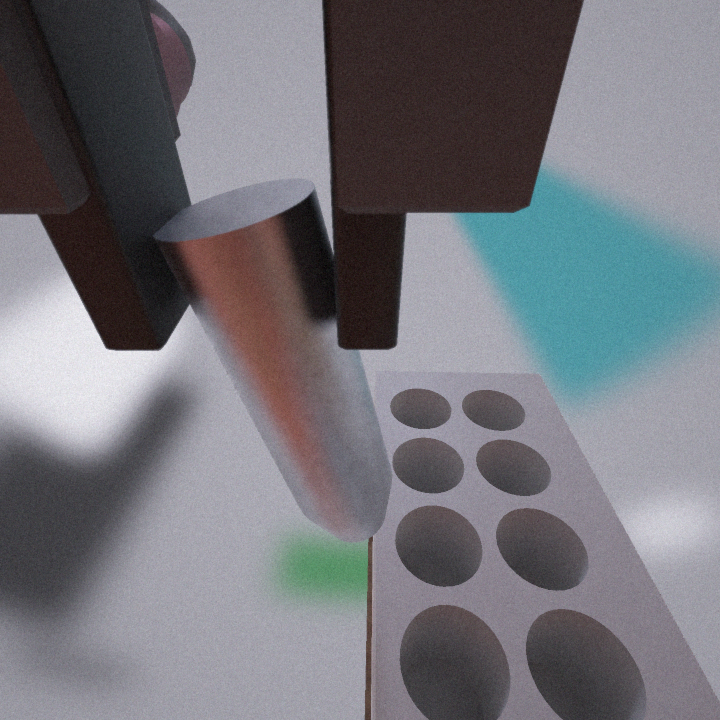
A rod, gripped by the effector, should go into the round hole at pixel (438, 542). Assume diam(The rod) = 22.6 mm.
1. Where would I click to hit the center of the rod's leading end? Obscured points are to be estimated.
(356, 513)
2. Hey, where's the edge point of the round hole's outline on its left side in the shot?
(395, 536)
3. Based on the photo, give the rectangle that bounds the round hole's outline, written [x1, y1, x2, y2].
[395, 505, 482, 586]
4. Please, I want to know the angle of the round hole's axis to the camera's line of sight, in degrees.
32°
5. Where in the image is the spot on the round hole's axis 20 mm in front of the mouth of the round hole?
(446, 497)
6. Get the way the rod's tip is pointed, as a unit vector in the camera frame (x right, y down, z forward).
[0.21, 0.78, 0.59]
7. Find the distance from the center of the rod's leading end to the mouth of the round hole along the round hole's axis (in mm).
18.0 mm
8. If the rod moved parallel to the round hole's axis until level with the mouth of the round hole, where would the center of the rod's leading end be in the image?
(357, 553)
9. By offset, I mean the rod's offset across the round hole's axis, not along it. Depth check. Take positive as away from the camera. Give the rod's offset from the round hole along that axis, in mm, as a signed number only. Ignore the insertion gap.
-6.8
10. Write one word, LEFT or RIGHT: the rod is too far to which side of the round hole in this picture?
LEFT
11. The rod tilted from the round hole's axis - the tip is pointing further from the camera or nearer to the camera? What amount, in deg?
further, 5°
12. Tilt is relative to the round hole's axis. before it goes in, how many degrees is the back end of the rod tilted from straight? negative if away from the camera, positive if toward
+5°
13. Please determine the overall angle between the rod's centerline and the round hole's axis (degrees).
12°
